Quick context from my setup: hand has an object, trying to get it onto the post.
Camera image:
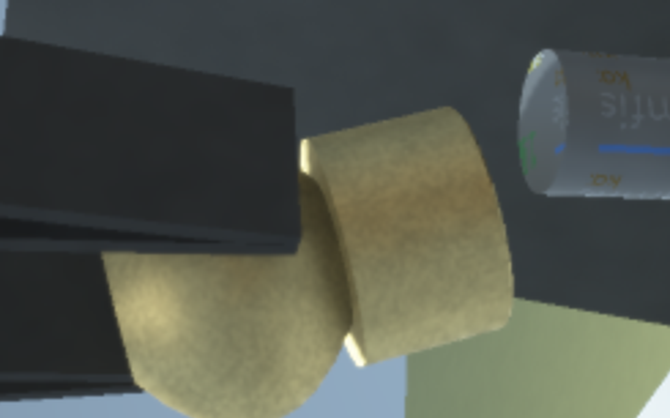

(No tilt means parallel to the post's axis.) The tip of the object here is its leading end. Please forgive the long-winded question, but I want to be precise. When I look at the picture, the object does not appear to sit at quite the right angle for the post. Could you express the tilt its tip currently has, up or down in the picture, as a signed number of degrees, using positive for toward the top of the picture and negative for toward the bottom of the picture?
+15°

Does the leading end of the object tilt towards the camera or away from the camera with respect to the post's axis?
towards

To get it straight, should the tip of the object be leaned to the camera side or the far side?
Lean it 3° to the far side.

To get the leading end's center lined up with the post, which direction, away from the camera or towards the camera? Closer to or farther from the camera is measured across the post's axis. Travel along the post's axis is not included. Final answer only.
towards

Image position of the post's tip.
(541, 121)

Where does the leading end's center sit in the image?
(474, 217)

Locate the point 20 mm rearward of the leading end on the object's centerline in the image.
(265, 270)

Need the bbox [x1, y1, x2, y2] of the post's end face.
[518, 49, 567, 194]

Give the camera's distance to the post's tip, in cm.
13.4 cm

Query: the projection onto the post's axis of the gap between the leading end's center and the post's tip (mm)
3.7

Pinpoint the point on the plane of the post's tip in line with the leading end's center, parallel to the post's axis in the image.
(512, 218)
